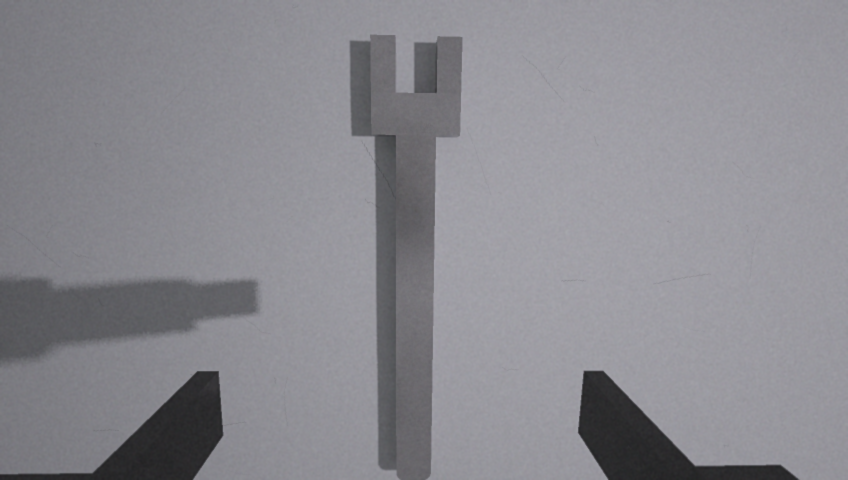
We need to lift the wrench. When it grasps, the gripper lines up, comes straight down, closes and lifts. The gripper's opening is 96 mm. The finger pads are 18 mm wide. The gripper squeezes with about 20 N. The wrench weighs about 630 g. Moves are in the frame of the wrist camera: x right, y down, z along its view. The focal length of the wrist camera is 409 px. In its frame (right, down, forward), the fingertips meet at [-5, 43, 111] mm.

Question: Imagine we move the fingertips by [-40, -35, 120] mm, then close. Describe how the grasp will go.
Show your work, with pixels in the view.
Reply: Open fingertips: [257, 254] and [429, 256]
Their height above the table: 10 mm
Way in: a finger hits the wrench at [431, 270].
Answer: A finger hits the wrench on the way in.
